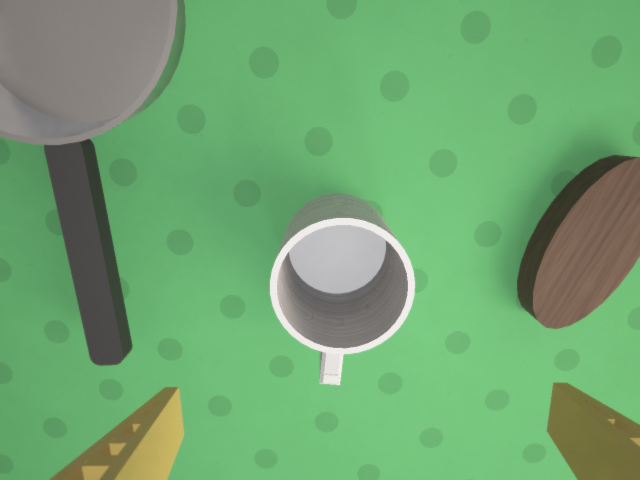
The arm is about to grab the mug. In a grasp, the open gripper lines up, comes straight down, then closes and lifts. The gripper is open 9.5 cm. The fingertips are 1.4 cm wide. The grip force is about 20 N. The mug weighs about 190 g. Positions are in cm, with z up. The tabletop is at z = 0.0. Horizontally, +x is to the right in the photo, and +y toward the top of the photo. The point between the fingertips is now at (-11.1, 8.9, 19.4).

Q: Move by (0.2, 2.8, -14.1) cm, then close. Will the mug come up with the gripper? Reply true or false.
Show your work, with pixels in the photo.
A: Open fingertips: (261, 208) and (431, 205)
Their height above the table: 5.3 cm
Way in: clear.
The fingers overlap it by 3.0 cm from their tips.
They meet a corner or a slope.
That's too steep for friction to hold.
Answer: false

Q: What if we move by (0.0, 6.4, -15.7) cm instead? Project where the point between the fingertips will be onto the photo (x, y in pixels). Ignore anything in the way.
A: (341, 139)

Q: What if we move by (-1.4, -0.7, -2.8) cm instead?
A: (312, 372)
